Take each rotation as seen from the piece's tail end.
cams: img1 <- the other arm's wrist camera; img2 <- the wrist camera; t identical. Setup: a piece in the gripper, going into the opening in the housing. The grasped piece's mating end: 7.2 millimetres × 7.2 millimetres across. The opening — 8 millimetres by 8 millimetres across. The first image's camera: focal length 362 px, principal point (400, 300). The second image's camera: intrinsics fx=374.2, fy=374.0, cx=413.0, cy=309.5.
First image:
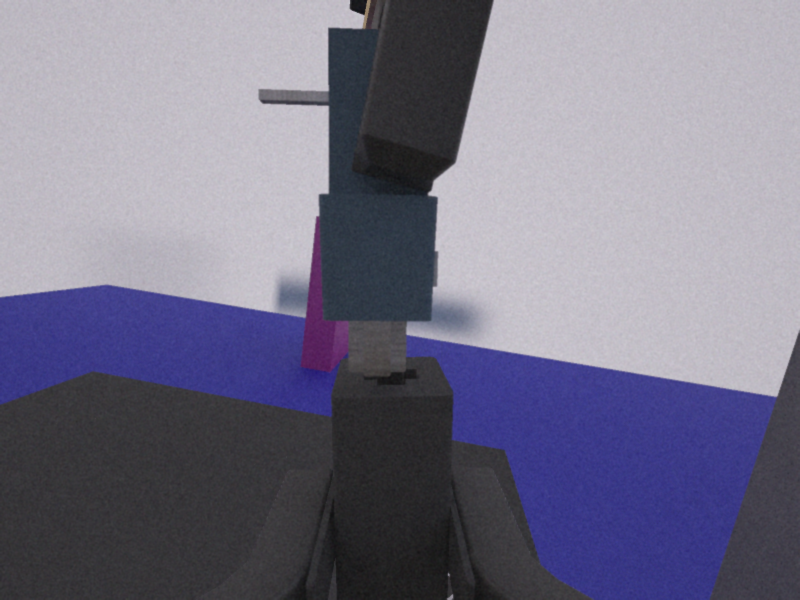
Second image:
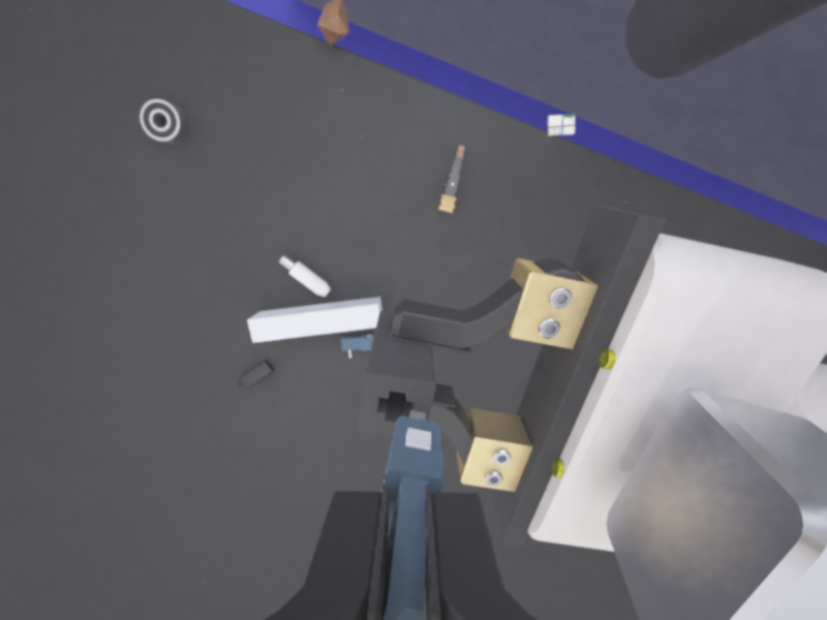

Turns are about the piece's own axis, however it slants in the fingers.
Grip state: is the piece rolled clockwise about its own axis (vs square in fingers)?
yes
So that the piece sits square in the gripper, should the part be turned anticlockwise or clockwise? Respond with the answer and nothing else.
anticlockwise
